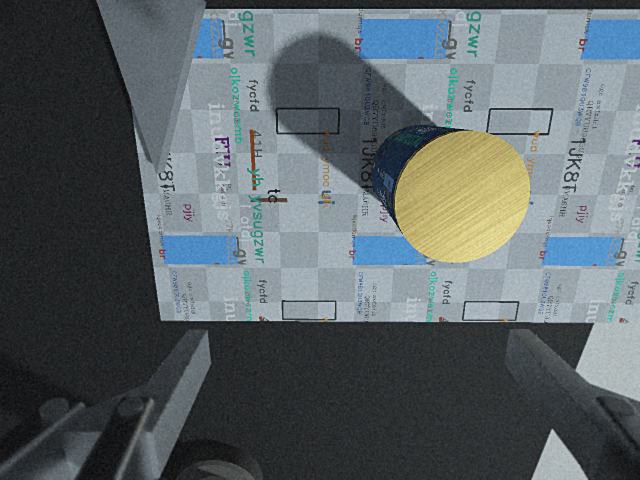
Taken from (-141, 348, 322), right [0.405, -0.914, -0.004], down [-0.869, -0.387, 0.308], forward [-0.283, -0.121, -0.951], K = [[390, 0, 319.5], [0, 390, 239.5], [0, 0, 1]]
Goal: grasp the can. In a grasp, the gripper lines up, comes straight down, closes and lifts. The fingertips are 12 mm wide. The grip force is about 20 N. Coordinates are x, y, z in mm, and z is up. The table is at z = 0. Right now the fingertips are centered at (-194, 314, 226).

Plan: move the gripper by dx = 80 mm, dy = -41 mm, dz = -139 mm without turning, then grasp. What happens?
It slips out as the fingers close.

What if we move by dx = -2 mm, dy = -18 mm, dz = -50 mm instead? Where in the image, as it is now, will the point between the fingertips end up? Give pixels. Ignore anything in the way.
(383, 297)

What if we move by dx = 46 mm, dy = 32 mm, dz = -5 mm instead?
(319, 145)
